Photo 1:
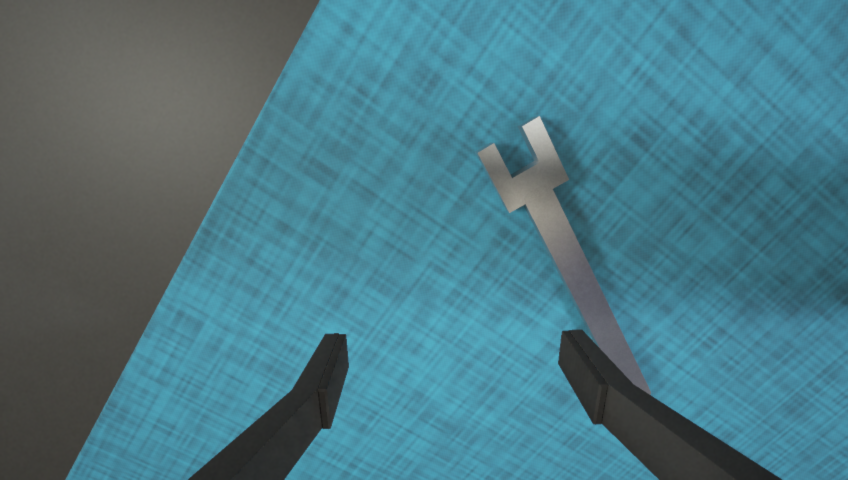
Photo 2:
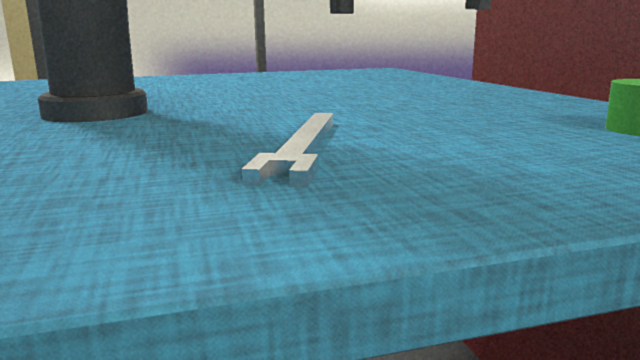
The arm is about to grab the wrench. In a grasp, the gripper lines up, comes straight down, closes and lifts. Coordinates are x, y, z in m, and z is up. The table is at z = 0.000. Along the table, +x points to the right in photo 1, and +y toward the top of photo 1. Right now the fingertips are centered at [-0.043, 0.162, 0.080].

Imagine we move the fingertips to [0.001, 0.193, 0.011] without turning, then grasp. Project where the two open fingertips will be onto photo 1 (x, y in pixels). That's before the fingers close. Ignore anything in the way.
[462, 206] and [604, 205]

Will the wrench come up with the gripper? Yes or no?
No

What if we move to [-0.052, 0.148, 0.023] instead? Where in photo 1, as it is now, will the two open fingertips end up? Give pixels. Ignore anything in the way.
[353, 306] and [494, 304]

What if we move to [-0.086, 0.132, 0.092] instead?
[209, 455] and [427, 451]
